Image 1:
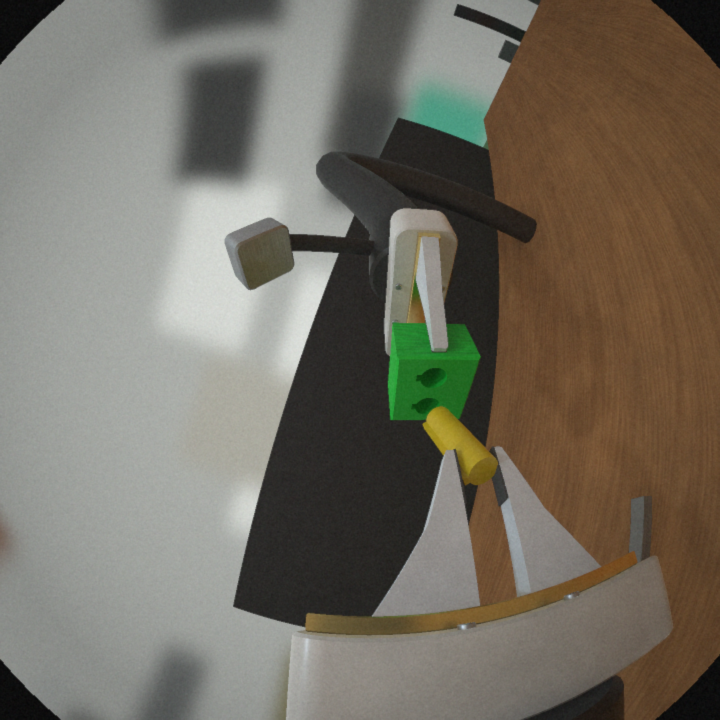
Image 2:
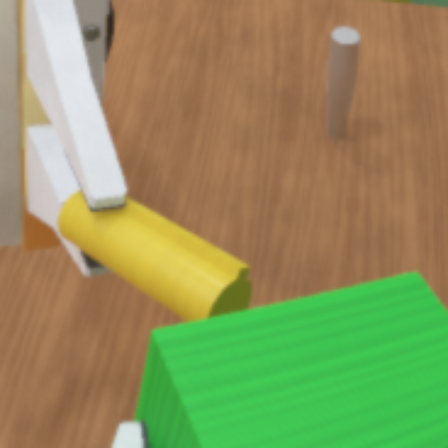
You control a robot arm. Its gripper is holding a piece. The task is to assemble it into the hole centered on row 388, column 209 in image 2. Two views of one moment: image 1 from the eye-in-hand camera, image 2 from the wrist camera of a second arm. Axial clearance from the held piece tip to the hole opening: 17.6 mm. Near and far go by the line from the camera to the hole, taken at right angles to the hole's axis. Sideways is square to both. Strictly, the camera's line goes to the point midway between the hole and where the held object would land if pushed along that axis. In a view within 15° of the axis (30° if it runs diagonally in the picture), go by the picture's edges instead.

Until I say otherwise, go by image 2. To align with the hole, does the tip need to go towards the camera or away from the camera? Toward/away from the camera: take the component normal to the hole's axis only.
towards

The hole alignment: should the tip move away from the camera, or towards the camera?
towards

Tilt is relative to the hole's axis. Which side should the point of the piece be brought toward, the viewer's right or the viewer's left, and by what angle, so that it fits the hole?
The viewer's left, 25°

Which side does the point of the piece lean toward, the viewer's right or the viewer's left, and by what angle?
The viewer's right, 25°

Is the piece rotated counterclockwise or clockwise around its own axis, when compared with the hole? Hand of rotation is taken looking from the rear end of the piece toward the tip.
counterclockwise

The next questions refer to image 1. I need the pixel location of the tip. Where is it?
(438, 418)

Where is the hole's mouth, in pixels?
(433, 378)

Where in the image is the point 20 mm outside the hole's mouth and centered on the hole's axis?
(440, 406)

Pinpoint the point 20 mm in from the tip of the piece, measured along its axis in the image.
(455, 437)

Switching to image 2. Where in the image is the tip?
(229, 308)

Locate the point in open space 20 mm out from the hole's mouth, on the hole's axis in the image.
(170, 304)

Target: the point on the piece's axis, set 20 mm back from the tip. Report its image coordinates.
(158, 264)

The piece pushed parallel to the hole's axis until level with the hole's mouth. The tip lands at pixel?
(268, 379)

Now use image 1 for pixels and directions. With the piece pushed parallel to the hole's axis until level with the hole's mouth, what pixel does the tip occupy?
(433, 393)

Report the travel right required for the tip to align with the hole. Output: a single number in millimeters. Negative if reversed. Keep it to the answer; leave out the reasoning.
2

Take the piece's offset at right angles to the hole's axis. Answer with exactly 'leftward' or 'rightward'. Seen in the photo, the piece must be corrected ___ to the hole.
rightward

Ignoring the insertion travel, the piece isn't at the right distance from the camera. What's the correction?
Bring it closer to the camera.

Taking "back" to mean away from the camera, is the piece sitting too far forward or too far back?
too far back

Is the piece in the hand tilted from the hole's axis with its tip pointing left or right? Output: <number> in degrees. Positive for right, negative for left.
-17

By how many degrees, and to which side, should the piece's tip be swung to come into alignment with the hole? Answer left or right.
17 degrees, right
